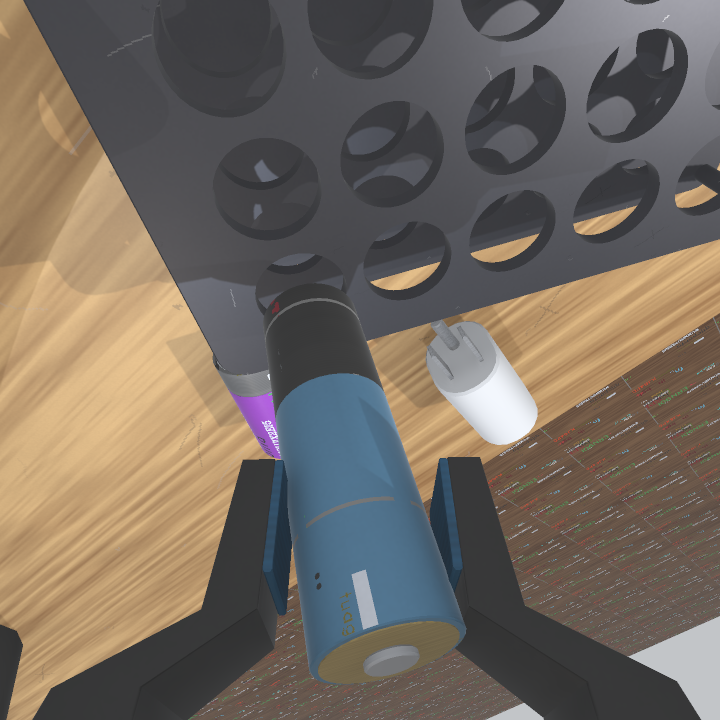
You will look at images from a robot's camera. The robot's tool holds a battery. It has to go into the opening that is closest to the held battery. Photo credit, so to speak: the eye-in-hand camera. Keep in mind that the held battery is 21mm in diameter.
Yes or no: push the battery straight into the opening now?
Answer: Yes. It's lined up and straight, so push it straight in.
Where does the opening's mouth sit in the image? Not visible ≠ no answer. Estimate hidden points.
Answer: (301, 293)
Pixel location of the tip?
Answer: (310, 321)
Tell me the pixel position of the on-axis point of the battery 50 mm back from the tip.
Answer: (357, 518)
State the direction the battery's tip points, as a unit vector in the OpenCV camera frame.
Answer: [-0.21, -0.67, 0.71]
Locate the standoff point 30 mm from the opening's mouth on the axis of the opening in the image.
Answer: (322, 381)
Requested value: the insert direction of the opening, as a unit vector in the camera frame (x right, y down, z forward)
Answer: [-0.21, -0.67, 0.71]
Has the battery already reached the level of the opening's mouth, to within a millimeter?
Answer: No
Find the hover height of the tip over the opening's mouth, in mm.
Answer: 10.9 mm
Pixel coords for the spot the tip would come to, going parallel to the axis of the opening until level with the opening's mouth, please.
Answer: (303, 293)
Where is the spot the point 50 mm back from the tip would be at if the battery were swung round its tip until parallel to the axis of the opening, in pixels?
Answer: (357, 518)
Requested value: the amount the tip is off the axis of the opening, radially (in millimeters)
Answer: 0.4 mm
